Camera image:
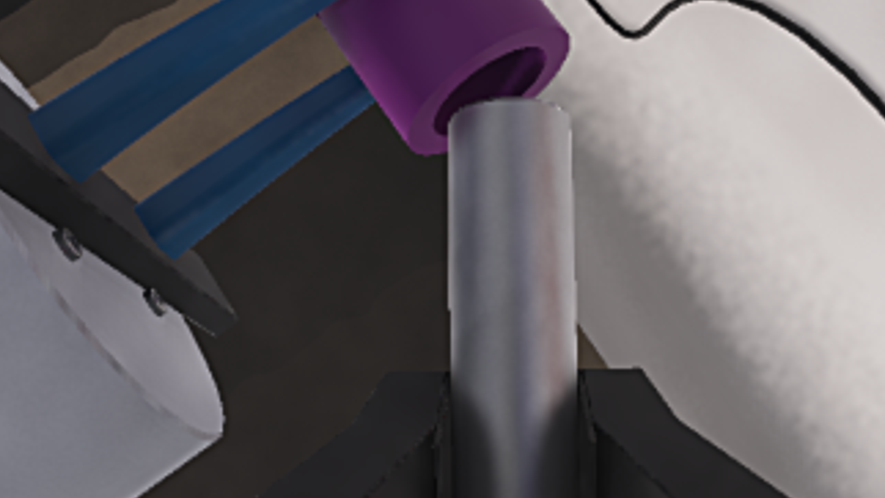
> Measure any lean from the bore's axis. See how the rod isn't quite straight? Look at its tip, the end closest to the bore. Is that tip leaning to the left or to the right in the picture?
Right
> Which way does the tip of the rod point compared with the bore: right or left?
Right
